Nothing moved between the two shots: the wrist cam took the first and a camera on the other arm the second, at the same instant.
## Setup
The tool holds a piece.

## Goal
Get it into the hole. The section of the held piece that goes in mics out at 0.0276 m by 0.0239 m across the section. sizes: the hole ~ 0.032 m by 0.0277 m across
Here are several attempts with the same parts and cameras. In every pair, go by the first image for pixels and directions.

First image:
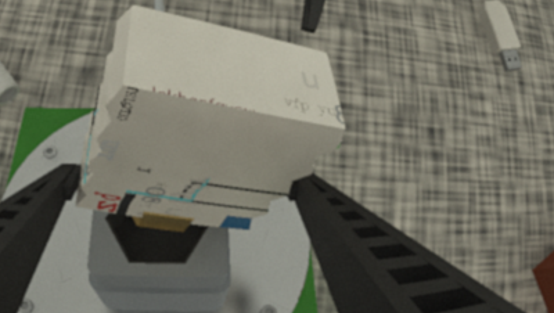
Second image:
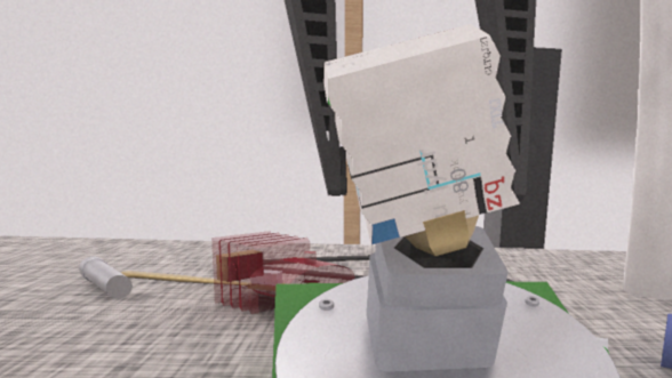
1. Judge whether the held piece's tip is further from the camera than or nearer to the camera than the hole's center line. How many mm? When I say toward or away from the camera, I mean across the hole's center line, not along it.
4.1 mm further

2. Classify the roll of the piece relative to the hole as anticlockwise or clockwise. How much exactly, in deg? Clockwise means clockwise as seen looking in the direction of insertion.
0.0°
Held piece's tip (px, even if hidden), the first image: (156, 200)
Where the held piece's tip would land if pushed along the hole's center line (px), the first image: (157, 208)

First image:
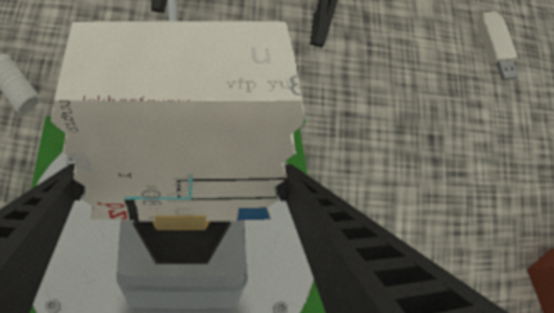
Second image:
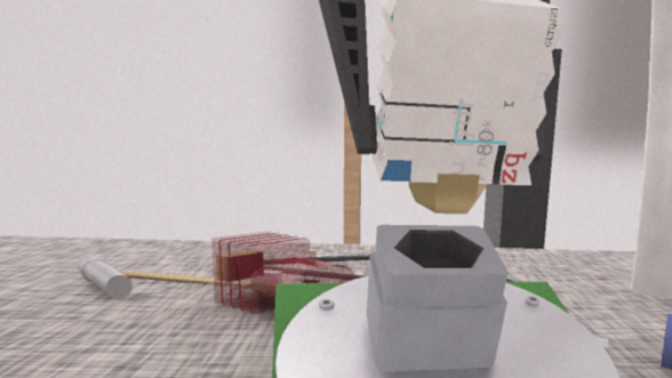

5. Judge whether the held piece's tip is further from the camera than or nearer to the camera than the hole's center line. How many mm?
0.0 mm

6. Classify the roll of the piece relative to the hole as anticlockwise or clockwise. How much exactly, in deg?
0.0°
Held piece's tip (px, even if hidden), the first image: (181, 201)
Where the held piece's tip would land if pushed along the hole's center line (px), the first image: (181, 224)

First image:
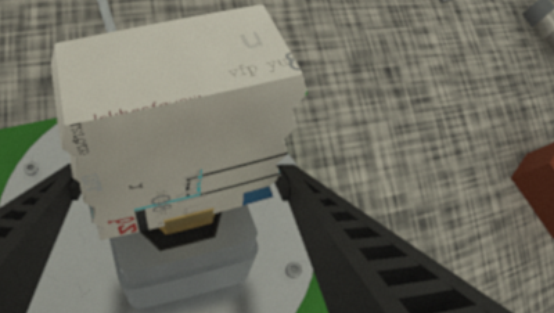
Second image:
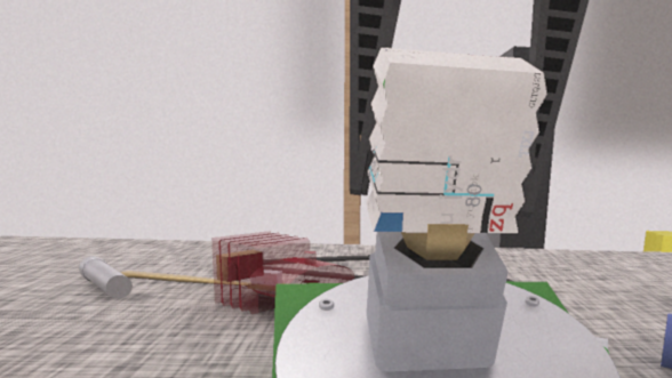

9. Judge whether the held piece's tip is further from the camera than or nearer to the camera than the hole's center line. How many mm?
0.1 mm nearer

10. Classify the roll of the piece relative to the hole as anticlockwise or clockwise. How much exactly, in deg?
0.0°
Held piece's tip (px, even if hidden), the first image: (178, 201)
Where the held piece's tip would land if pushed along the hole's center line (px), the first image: (178, 201)

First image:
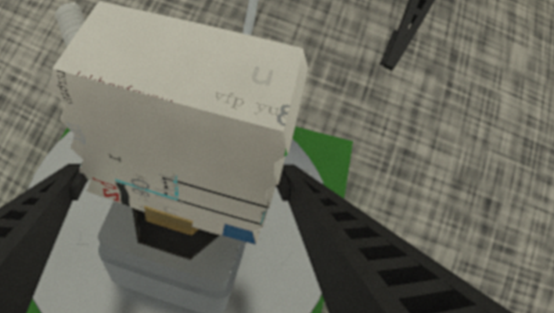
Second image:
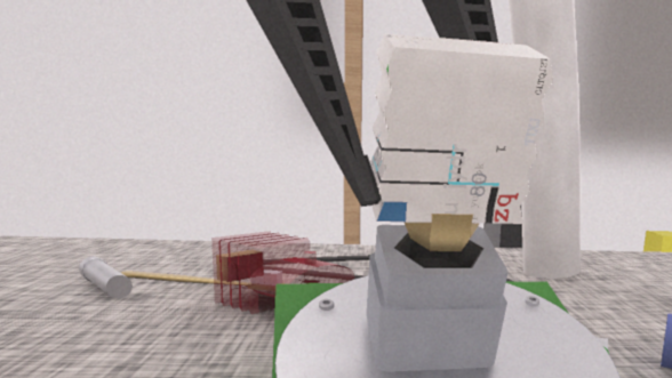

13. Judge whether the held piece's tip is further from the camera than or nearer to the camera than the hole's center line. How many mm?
1.0 mm further

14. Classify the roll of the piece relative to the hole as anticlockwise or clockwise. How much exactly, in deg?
0.0°
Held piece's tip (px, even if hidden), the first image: (182, 201)
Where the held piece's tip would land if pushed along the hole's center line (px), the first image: (182, 207)

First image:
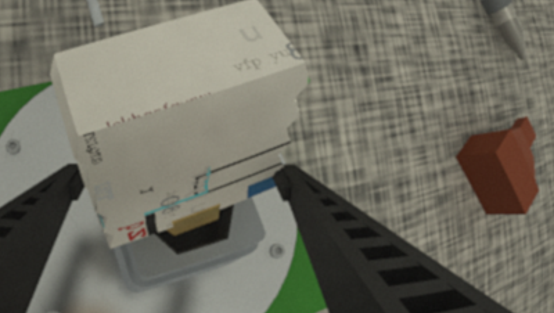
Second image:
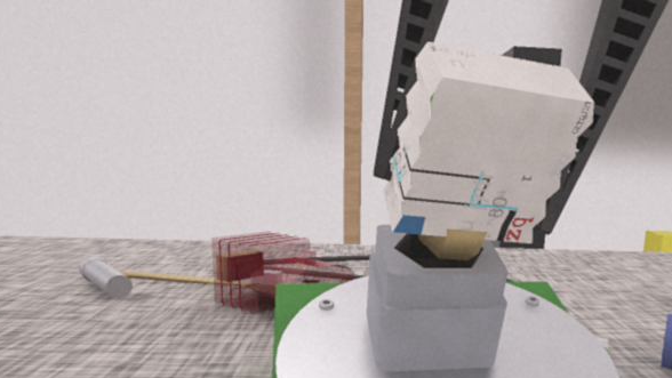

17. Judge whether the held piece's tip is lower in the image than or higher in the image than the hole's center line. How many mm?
0.4 mm lower

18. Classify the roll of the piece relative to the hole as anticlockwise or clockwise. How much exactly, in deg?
2.4° anticlockwise
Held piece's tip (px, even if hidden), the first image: (181, 201)
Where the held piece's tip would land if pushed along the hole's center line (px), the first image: (179, 204)
